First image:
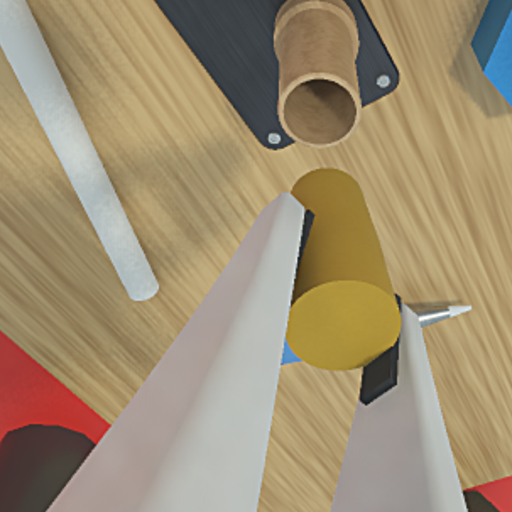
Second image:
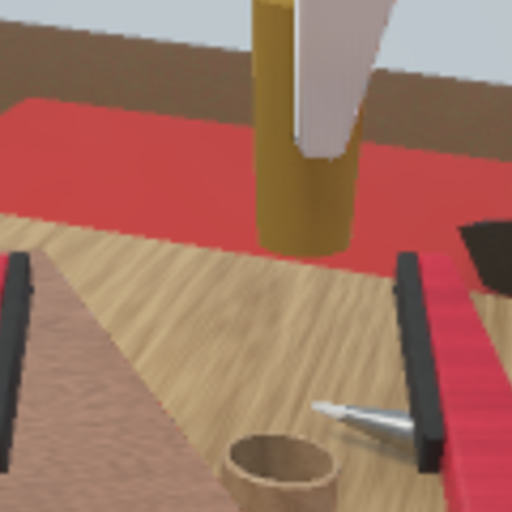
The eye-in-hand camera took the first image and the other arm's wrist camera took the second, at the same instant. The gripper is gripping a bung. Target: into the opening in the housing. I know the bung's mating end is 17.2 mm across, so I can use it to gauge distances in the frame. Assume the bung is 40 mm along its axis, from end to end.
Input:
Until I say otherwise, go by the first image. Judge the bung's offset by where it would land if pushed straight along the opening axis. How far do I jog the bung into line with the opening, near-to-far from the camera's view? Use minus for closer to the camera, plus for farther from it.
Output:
+0.8 mm
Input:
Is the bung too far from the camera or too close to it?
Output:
Too close to the camera, by 0.8 mm.
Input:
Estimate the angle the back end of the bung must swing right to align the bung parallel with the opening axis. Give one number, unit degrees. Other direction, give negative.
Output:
-2
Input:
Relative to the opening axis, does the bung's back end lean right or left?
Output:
Right
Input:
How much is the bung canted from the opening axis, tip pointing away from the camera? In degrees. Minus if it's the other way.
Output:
6
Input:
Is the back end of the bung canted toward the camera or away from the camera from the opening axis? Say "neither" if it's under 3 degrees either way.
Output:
Toward
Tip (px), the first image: [326, 201]
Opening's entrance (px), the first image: [320, 112]
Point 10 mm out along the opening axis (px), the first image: [321, 133]
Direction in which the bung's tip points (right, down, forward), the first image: [-0.14, -0.58, 0.80]
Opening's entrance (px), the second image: [281, 457]
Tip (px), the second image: [303, 241]
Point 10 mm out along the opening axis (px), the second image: [288, 402]
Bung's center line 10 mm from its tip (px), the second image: [305, 181]
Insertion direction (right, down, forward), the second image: [-0.10, 0.96, 0.25]
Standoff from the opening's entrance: 0.0383 m
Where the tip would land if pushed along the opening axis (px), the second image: [277, 458]
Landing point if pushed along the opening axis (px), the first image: [321, 109]
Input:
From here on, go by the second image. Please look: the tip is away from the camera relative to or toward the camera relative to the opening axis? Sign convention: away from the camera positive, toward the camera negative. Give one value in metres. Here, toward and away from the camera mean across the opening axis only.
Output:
-0.0005
